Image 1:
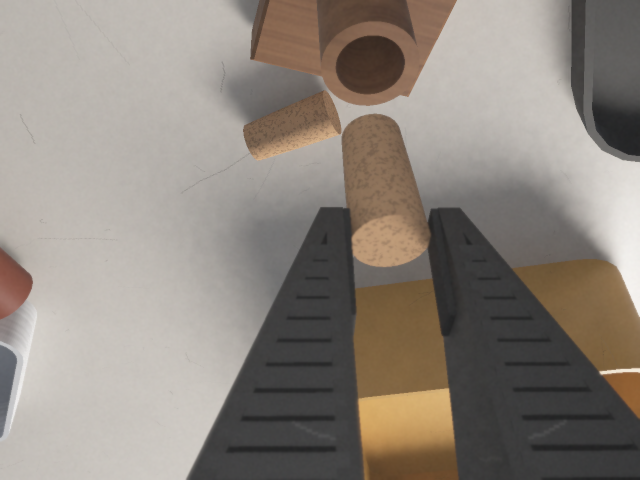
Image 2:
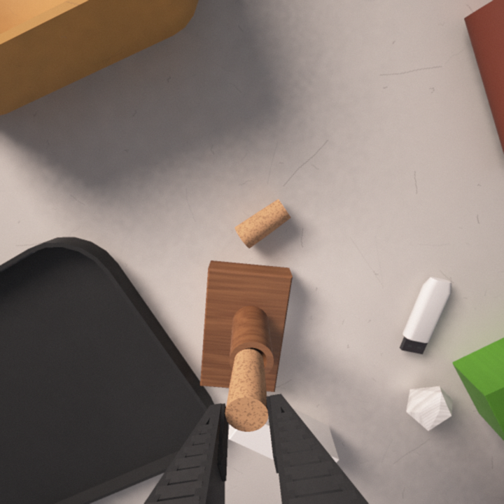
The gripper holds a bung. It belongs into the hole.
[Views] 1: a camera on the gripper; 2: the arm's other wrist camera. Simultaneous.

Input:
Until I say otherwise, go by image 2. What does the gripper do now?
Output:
Swing the bung's back end 2 deg right, pivoting on its tip. Move the bung 1.2 mm right and 8.6 mm to the far side. Then guide it straight in.
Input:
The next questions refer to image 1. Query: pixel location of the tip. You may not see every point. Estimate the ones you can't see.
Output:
x=371, y=137
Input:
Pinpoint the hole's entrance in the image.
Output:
x=370, y=66
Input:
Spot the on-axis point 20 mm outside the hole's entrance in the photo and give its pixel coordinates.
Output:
x=379, y=129
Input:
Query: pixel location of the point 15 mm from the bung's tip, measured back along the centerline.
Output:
x=380, y=189
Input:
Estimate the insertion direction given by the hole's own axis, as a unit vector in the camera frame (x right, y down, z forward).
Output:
[-0.04, -0.76, 0.64]
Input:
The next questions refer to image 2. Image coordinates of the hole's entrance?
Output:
x=251, y=361
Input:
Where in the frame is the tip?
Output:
x=248, y=361
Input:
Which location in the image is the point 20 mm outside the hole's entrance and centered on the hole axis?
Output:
x=252, y=392
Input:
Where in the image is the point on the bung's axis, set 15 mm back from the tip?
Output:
x=247, y=387
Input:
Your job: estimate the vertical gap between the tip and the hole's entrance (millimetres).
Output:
12.1
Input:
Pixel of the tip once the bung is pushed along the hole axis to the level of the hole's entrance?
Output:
x=248, y=344
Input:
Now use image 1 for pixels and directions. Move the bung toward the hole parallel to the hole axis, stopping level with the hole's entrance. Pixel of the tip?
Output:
x=366, y=100
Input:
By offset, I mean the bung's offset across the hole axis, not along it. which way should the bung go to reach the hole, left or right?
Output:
right
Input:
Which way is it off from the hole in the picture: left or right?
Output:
Left
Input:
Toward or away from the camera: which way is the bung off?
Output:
Away from the camera
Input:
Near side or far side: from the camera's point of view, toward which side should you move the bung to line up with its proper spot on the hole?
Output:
Near side
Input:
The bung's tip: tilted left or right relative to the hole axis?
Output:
left
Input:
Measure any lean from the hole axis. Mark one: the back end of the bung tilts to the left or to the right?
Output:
right
